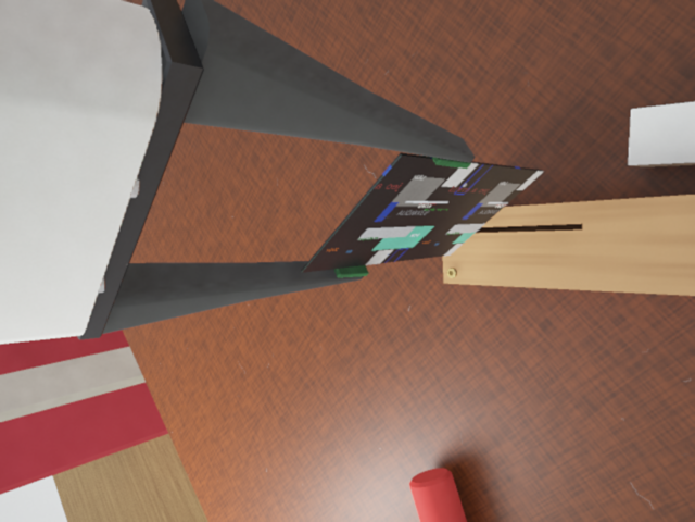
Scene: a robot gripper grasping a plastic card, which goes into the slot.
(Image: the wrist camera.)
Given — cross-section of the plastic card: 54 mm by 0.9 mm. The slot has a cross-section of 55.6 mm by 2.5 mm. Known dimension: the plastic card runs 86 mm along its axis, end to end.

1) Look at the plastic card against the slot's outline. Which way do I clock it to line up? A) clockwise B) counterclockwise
A
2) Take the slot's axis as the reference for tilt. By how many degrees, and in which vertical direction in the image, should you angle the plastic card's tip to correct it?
2° up
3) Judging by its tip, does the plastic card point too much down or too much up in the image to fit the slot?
down
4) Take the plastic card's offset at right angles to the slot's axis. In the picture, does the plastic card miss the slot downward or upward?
It misses upward in the picture.
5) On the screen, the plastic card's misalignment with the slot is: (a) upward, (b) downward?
(a) upward
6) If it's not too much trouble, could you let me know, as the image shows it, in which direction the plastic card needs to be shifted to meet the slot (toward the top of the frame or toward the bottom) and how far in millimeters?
Toward the bottom of the frame, 6.6 mm
